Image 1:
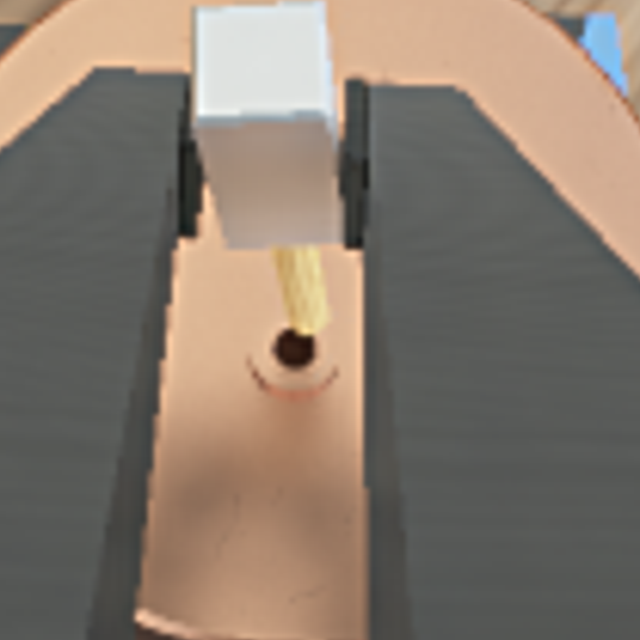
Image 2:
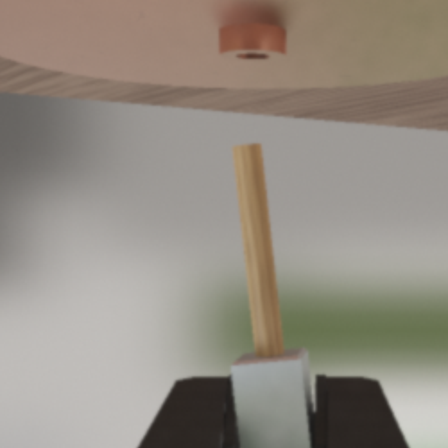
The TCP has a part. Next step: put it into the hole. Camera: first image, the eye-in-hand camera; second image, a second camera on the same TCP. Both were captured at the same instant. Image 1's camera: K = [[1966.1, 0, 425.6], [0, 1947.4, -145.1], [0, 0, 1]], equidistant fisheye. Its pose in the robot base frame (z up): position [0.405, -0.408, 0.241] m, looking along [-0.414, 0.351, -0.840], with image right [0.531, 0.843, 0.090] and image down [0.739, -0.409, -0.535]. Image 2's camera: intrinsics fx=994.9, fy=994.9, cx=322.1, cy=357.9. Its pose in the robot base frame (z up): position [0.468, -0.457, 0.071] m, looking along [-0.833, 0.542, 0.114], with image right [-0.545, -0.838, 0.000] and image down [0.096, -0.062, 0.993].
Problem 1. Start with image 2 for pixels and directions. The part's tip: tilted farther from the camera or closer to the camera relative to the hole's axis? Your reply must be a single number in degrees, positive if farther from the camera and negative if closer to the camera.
-0.4

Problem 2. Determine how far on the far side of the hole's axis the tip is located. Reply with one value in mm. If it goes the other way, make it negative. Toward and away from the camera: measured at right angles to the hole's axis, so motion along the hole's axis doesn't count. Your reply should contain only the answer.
-0.3

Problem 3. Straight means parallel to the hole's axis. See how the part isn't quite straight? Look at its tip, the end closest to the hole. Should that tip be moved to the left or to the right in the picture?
Right

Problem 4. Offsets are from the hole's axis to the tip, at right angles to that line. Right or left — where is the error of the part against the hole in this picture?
Left

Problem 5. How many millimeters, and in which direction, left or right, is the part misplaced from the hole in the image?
1.0 mm, left

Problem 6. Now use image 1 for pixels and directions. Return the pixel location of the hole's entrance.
(294, 348)

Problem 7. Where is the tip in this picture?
(308, 314)

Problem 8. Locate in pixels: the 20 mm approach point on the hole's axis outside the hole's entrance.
(301, 284)

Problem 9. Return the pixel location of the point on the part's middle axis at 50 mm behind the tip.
(263, 89)

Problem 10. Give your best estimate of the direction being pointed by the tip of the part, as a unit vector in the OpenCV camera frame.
[0.01, 0.55, 0.83]

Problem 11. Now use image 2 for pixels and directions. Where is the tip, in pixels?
(246, 145)

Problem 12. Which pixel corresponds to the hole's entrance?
(252, 56)

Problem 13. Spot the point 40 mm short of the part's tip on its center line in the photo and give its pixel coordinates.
(277, 423)

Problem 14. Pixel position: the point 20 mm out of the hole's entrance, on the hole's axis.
(254, 201)

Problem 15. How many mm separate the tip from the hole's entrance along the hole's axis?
12.3 mm

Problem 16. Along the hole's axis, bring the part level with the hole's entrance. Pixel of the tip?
(246, 55)

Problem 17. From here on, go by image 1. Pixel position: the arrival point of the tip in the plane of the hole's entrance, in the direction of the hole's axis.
(303, 352)

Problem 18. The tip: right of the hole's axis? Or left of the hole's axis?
right
